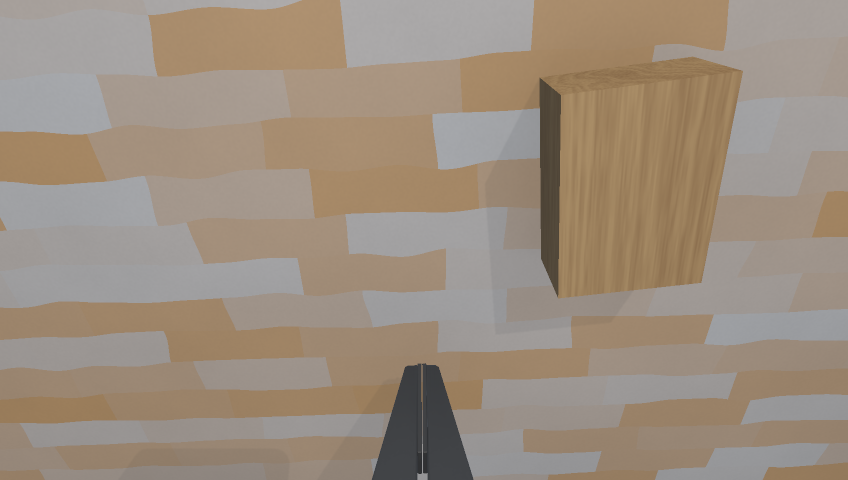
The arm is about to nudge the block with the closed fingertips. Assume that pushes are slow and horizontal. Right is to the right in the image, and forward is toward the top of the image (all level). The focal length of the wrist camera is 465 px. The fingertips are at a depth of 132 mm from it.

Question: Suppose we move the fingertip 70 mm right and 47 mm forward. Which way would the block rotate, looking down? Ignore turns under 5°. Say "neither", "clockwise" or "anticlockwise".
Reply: anticlockwise

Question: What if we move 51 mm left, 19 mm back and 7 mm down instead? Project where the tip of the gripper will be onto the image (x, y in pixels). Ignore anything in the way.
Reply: (259, 401)

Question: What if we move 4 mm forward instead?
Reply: (421, 362)

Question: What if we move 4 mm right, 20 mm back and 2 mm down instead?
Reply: (435, 416)

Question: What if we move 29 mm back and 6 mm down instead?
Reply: (422, 425)

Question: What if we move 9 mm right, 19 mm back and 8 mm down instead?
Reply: (450, 399)
